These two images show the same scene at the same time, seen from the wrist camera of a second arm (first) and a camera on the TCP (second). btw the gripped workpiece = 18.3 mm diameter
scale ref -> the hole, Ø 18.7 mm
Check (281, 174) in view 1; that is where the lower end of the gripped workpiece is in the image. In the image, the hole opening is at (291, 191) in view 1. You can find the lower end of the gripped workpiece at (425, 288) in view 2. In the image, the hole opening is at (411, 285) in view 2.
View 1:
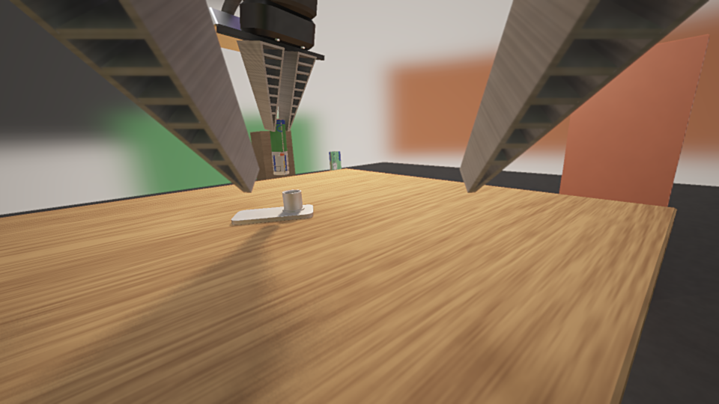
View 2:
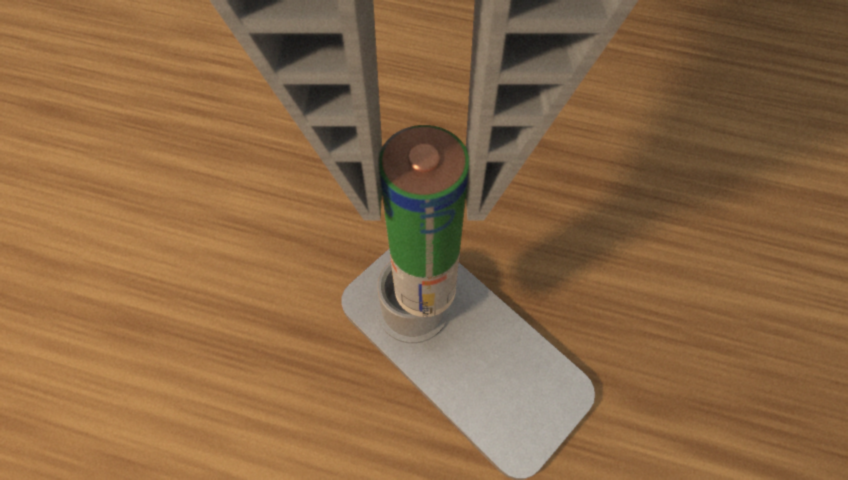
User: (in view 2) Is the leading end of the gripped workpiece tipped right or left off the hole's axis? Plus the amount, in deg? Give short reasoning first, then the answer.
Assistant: Leading end at (425, 288)
50 mm back along its center line: (424, 199)
If it were straight, that would be at (425, 206)
The difference has a component of 1.2 px left
At about 4.51 px/mm, that's 1.2 / 4.51 = 0.3 mm
Its back end leans asin(0.3 / 50) = 0° that way
Answer: 0°

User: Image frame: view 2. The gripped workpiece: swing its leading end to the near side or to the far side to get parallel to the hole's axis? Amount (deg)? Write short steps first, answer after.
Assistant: Leading end at (425, 288)
50 mm back along its center line: (424, 199)
If it were straight, that would be at (425, 206)
The difference has a component of 7.1 px to the far side
At about 3.92 px/mm, that's 7.1 / 3.92 = 1.8 mm
Its back end leans asin(1.8 / 50) = 2° that way, so its leading end points to the near side
Answer: far side, 2°

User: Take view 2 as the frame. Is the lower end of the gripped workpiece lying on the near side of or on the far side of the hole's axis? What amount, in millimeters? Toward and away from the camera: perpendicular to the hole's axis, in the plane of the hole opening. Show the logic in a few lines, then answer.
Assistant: View 2: leading end at (425, 288), hole at (411, 285)
View 1: leading end at (281, 174), hole at (291, 191)
Let g be the gap along the axis, d the offset away from view 2's camera, and s the offset to the right in view 2
s ≈ 4.3 mm
In view 2 it looks -1.3 mm out along the axis: 0.37 g + 0.93 d - 0.03 s = -1.3
In view 1 it looks 22.9 mm out along the axis: 0.98 g - 0.14 d - 0.13 s = 22.9
Solving: g = 22.5 mm, d = -10.2 mm
Answer: near side, 10.2 mm
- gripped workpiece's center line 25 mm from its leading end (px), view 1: (279, 153)
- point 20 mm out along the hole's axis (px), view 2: (410, 261)
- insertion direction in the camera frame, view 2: [0.00, 0.44, 0.90]
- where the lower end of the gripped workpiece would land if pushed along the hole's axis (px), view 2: (425, 312)
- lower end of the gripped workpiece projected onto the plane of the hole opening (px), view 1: (283, 191)
